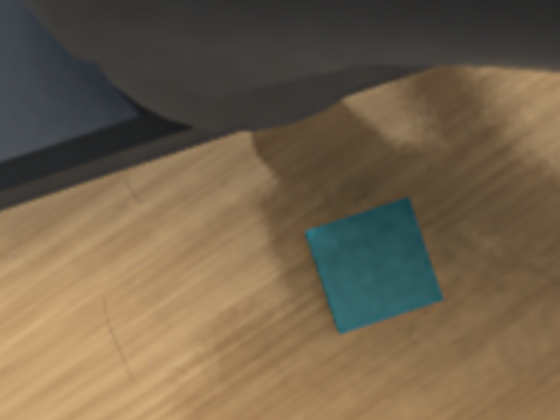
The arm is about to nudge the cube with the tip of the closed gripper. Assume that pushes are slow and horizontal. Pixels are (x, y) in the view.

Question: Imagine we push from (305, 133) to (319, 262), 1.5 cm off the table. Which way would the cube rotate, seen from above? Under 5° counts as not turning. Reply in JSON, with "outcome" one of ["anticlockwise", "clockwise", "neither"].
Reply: {"outcome": "anticlockwise"}
